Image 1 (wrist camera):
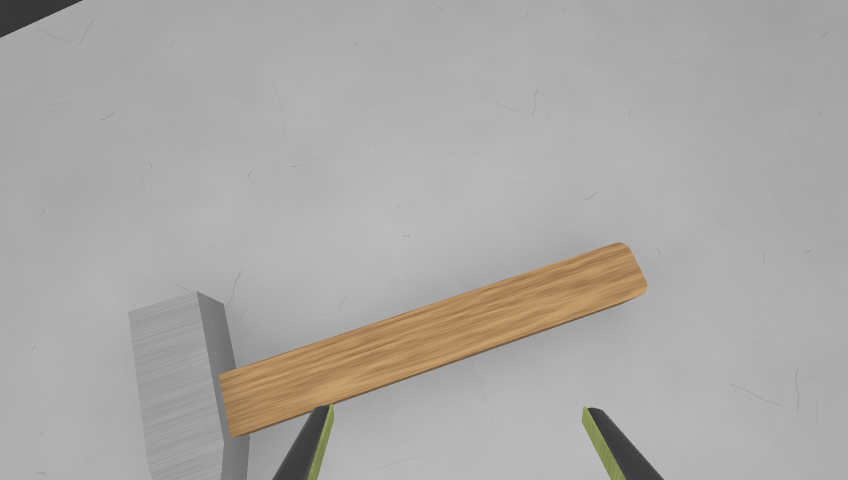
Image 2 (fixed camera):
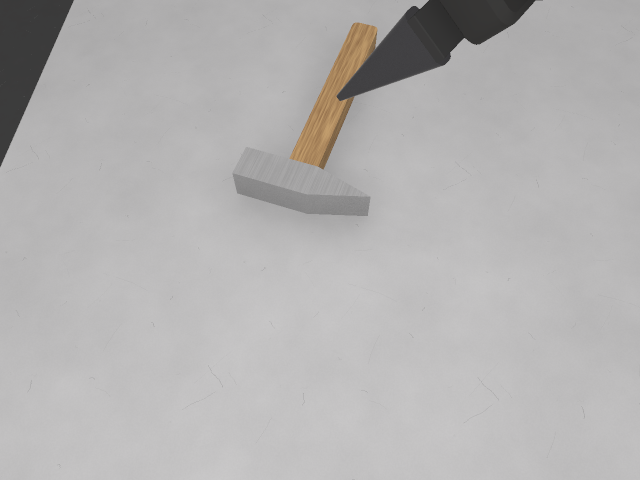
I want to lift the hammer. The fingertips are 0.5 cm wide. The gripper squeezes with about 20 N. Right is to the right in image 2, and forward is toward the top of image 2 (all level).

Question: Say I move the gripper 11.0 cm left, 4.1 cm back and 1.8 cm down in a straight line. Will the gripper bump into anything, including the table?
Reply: No
